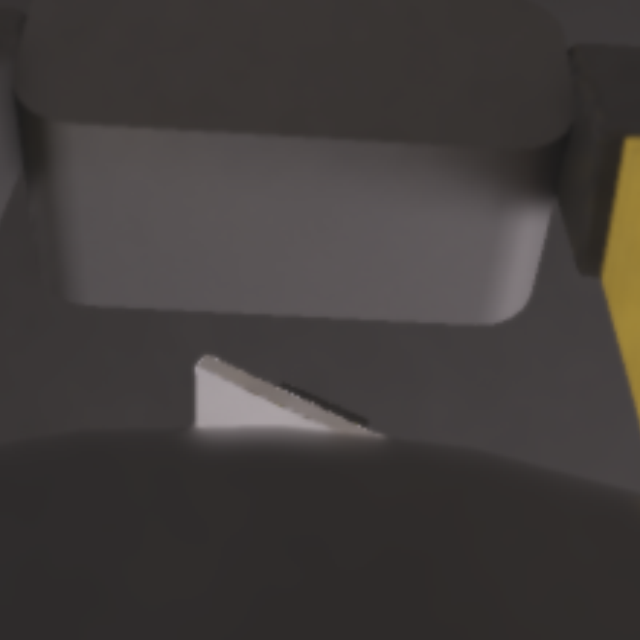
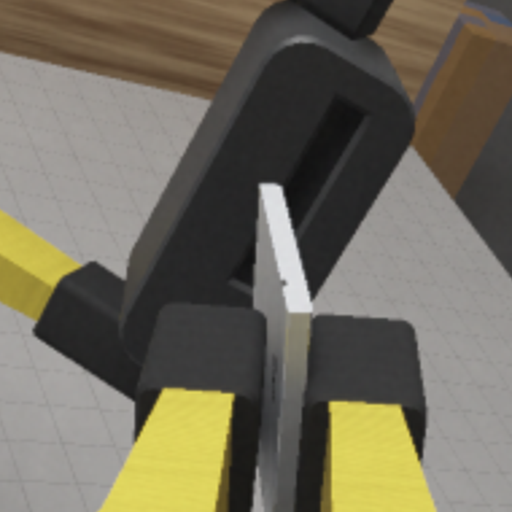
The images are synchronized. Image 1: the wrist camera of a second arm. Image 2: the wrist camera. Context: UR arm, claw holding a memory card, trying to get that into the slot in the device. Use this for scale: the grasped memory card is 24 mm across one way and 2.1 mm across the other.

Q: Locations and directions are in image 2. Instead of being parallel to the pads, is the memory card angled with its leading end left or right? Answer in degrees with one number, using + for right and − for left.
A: -7
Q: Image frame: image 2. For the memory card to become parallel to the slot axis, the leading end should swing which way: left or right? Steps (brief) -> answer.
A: Leading end at (263, 293)
30 mm back along its center line: (288, 426)
If it were straight, that would be at (275, 420)
The difference has a component of 11.9 px right
At about 11.28 px/mm, that's 11.9 / 11.28 = 1.1 mm
Its rear end leans asin(1.1 / 30) = 2° that way, so its leading end points left
=> Right
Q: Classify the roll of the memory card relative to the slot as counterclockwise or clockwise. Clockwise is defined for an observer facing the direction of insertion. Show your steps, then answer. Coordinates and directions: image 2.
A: Across its leading end, its midline runs from (253, 292) to (272, 293)
Matched to the slot, that would run from (254, 288) to (271, 297)
So it's rolled about 26° counterclockwise
=> Counterclockwise
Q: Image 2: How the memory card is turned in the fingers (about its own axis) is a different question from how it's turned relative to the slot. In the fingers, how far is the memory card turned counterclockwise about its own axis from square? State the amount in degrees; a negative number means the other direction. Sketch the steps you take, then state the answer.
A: Across its leading end, its midline runs from (253, 292) to (272, 293)
Square in the fingers, that would run from (253, 292) to (272, 293)
So it's rolled about 0°
=> 0
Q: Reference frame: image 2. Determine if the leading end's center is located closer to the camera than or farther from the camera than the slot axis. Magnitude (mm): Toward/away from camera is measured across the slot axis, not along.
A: Farther, 1.2 mm
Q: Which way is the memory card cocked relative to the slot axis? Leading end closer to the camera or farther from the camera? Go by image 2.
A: Closer
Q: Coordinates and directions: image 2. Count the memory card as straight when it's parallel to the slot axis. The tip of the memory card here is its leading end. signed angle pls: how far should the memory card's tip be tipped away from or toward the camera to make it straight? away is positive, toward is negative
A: +2°
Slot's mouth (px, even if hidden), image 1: (348, 227)
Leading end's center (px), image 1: (294, 403)
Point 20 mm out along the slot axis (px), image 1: (335, 349)
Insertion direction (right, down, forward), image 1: [0.08, -0.68, -0.72]
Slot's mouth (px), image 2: (297, 201)
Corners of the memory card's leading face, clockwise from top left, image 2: (260, 183), (280, 184), (266, 392), (247, 392)
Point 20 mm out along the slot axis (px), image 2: (308, 258)
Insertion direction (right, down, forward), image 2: [-0.06, -0.52, 0.85]
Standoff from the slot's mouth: 25.3 mm
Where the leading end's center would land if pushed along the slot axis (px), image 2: (255, 216)
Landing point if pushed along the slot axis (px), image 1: (304, 252)
